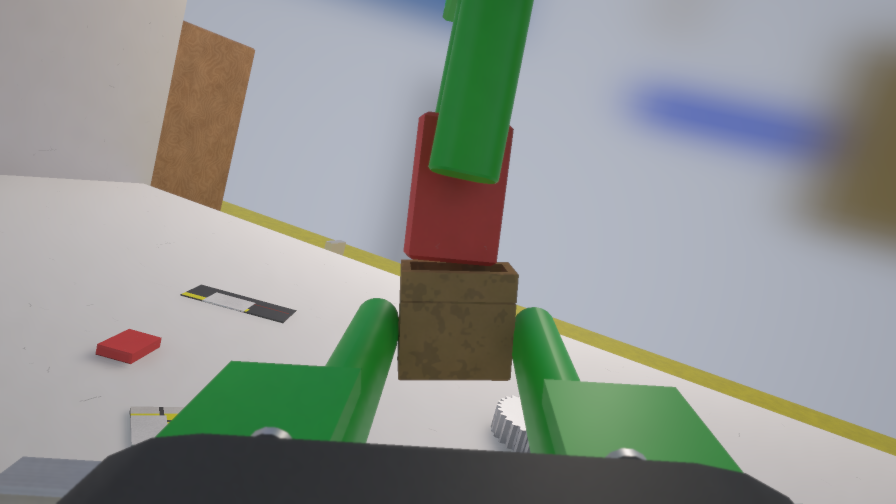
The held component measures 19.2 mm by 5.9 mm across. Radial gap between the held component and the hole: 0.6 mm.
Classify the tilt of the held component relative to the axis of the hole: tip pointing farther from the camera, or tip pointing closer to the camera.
closer
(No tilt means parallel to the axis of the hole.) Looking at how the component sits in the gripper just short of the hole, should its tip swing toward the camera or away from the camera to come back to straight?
Its tip should swing 7° away from the camera.
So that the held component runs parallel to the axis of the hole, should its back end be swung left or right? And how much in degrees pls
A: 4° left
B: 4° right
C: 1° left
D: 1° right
A
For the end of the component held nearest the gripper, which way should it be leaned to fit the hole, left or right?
left
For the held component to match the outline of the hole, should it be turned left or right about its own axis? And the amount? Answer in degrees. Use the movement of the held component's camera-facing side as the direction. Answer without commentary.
left, 9°
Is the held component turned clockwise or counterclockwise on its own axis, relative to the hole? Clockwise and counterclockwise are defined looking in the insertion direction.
counterclockwise
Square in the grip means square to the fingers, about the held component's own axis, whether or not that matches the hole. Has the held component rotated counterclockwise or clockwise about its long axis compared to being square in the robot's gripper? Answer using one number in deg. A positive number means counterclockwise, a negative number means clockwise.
9
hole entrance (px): [458, 266]
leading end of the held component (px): [449, 261]
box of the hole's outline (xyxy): [409, 261, 508, 272]
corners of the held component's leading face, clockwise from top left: [407, 256], [484, 263], [490, 266], [411, 259]
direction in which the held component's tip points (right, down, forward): [-0.12, 0.99, 0.08]
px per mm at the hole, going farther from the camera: 1.1
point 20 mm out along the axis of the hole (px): [463, 173]
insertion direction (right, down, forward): [-0.06, 0.98, 0.20]
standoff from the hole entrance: 1 mm
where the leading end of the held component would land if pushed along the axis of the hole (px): [449, 266]
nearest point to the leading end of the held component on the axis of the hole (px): [458, 261]
